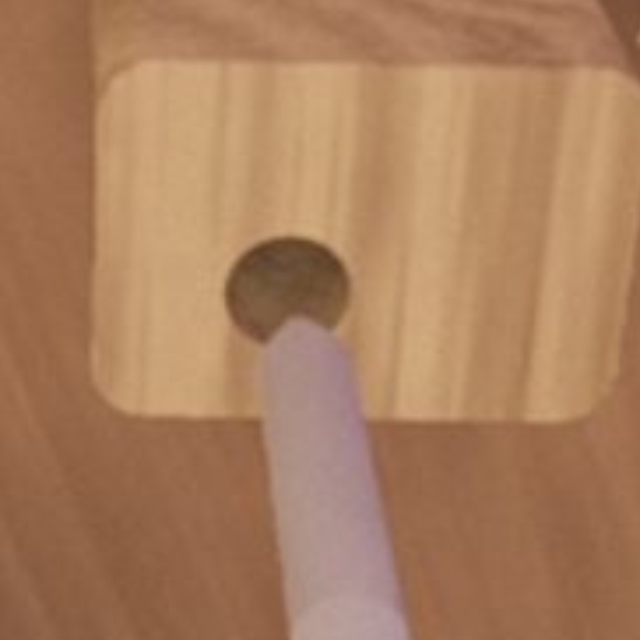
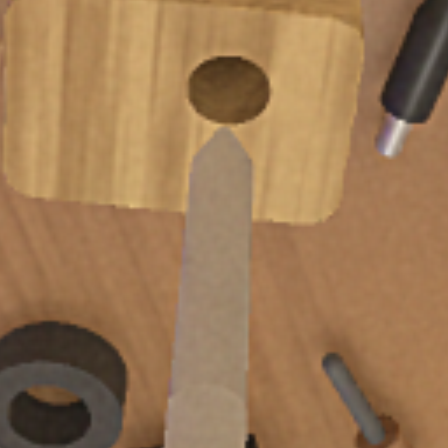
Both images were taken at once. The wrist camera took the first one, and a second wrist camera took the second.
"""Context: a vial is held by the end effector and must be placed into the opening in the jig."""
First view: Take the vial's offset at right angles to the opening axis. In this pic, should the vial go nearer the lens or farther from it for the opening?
Farther
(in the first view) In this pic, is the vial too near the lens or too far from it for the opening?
Too near
